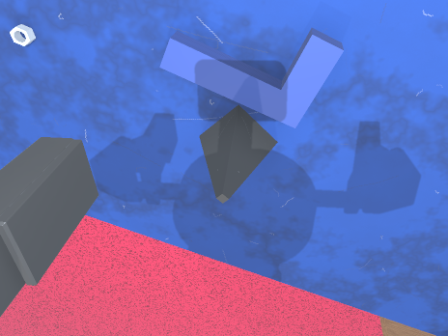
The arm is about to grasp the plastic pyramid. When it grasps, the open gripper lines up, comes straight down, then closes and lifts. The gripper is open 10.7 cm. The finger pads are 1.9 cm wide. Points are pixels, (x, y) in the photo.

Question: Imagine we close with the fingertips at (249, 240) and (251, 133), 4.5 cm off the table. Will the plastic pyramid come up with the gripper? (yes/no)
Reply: no
